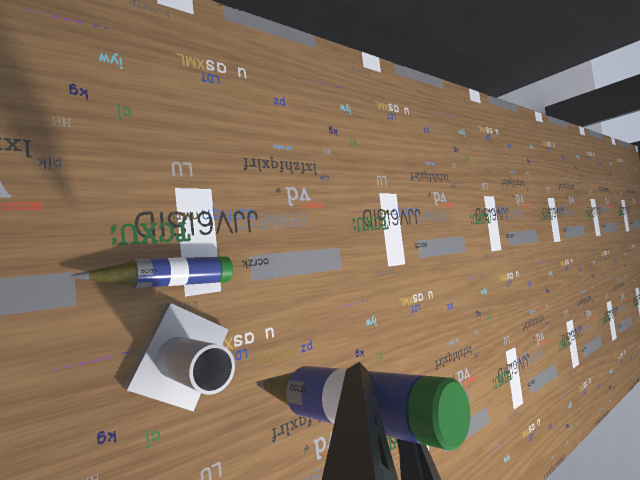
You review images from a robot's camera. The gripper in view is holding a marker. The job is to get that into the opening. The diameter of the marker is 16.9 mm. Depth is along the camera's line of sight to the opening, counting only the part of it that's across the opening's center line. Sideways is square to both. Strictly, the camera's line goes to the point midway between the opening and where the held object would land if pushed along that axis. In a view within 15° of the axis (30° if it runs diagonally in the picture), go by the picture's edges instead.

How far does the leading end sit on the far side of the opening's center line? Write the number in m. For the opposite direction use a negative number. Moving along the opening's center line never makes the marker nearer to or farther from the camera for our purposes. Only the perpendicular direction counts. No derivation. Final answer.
0.000

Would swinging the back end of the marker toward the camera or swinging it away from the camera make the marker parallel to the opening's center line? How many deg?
Toward, 1°

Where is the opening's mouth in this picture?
(213, 369)

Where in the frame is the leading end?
(258, 383)

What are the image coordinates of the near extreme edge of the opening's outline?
(194, 363)

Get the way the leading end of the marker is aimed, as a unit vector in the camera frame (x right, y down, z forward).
[-0.66, 0.18, 0.73]

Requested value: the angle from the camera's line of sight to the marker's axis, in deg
34°

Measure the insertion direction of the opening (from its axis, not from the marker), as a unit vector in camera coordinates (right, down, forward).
[-0.62, 0.12, 0.77]

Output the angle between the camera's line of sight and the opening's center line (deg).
26°

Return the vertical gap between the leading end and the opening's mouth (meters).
0.044 m

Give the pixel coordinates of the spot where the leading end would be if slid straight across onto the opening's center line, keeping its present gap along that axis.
(257, 383)

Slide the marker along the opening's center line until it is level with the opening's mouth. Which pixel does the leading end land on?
(213, 368)

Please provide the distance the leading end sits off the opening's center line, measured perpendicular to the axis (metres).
0.000 m
